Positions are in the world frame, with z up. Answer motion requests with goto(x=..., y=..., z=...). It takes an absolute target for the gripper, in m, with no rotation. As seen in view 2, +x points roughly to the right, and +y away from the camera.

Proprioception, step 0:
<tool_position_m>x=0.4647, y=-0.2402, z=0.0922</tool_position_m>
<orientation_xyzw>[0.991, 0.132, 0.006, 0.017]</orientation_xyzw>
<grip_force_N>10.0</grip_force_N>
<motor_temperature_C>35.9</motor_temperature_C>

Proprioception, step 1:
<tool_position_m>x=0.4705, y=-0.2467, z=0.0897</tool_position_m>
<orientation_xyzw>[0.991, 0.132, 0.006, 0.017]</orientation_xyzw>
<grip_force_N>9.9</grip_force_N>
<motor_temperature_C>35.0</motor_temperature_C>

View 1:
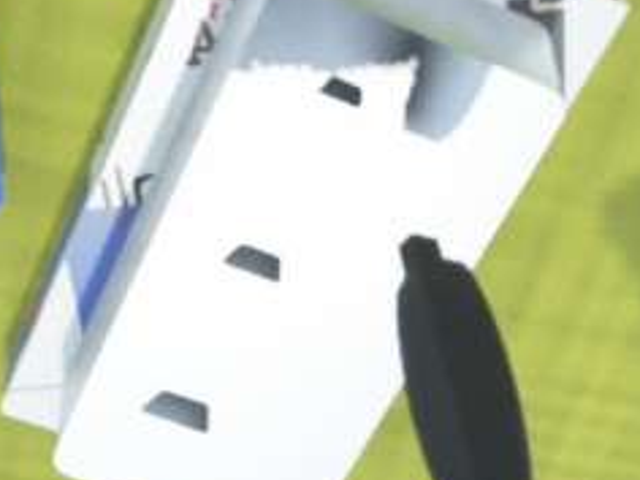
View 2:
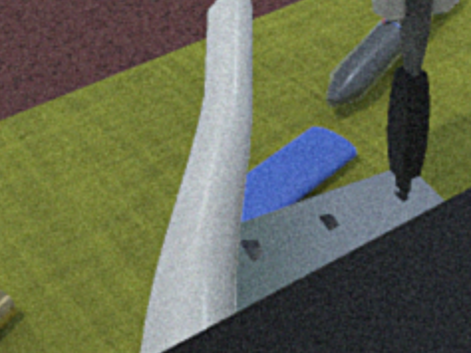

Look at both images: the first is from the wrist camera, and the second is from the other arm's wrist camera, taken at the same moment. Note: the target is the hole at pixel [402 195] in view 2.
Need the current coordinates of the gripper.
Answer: x=0.4705, y=-0.2467, z=0.0897

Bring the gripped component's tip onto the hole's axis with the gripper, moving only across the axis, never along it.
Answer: goto(x=0.4704, y=-0.2345, z=0.0897)

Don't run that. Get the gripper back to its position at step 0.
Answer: goto(x=0.4647, y=-0.2402, z=0.0922)

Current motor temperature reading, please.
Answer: 35.0 C

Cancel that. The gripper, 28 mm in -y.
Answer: goto(x=0.4705, y=-0.2747, z=0.0897)
